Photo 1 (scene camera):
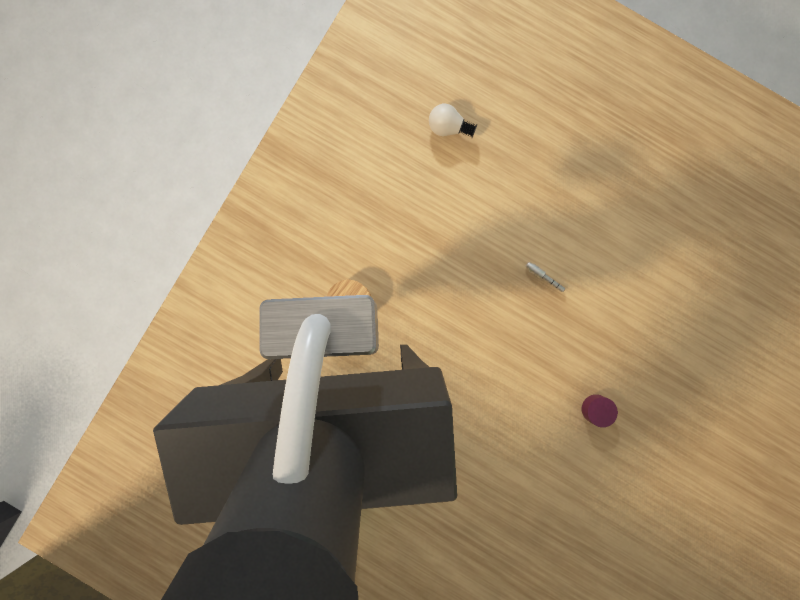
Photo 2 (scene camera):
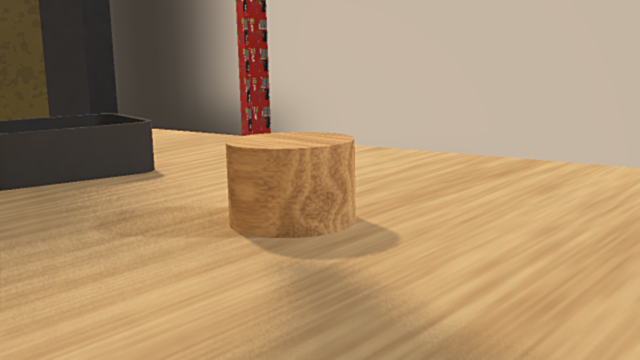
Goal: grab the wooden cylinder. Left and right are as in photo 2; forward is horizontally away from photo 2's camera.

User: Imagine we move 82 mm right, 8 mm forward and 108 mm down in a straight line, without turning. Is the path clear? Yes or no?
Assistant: Yes
